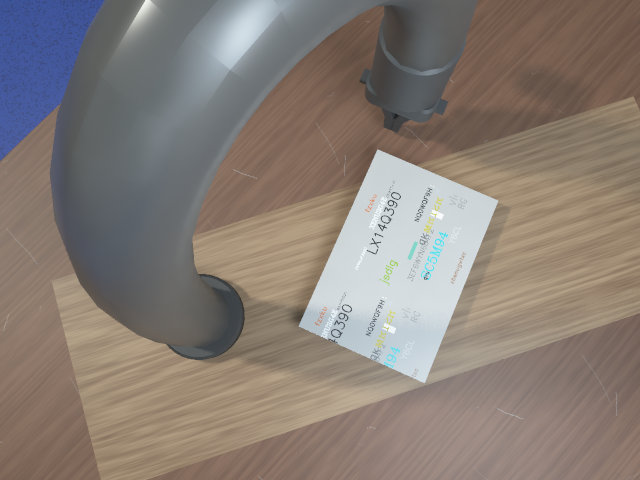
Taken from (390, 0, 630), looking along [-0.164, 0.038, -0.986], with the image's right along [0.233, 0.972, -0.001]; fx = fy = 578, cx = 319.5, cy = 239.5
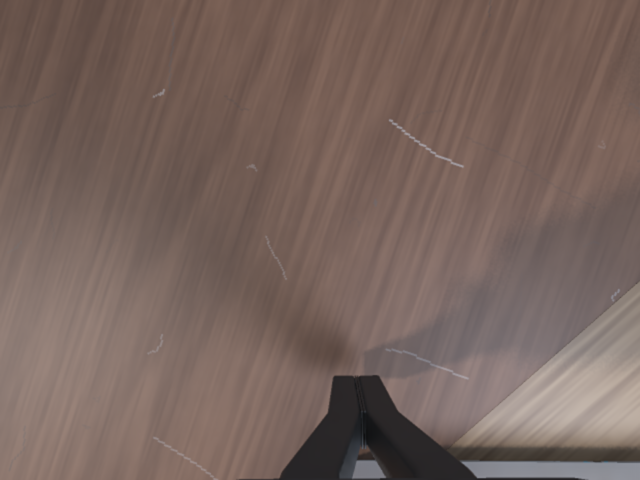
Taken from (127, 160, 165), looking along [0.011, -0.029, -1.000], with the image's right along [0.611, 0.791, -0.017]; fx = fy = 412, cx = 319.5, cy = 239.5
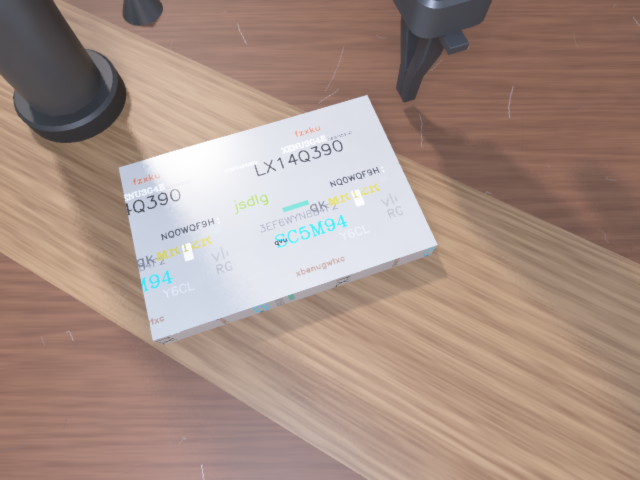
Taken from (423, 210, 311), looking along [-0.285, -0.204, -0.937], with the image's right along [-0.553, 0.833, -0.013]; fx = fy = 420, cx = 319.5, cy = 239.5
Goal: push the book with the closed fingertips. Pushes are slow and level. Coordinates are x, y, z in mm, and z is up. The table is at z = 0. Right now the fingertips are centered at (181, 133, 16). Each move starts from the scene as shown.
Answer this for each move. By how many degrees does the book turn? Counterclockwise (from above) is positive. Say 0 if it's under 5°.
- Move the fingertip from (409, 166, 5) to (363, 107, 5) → -11
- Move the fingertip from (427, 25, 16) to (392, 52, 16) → 0
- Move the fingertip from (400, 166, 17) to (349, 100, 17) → -9
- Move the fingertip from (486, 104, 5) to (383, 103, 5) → -15
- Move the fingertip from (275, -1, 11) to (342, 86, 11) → 12
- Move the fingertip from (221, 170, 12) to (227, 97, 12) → 16
